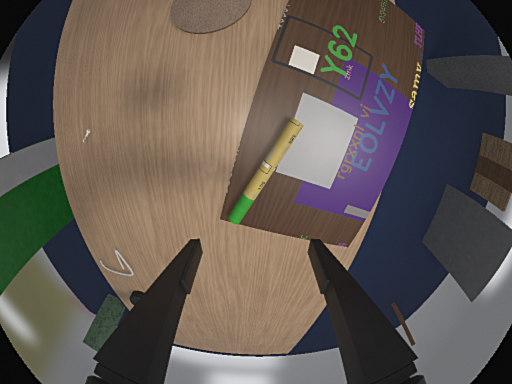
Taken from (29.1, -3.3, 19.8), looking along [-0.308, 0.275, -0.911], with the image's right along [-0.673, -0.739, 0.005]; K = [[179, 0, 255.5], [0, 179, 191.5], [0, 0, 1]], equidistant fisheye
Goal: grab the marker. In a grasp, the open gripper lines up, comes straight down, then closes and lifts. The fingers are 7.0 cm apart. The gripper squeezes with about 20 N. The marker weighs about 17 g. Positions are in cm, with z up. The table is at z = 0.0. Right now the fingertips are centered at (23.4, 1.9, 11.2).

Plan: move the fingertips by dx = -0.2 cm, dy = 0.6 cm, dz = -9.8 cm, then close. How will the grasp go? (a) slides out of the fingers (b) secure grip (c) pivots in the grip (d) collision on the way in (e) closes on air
a
